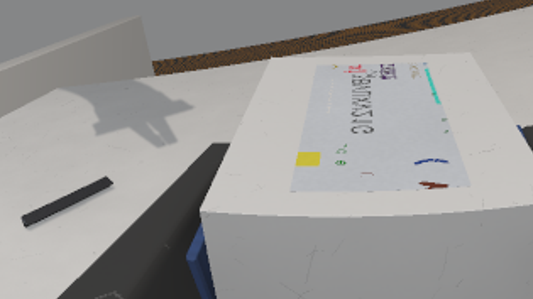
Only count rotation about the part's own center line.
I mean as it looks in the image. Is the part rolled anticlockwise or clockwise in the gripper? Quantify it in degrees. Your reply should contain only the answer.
clockwise, 3.8 degrees
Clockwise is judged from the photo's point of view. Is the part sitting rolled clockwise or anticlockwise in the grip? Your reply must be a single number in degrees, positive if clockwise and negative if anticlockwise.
3.8
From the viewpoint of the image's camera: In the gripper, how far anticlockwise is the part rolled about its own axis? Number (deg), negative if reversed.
-3.8
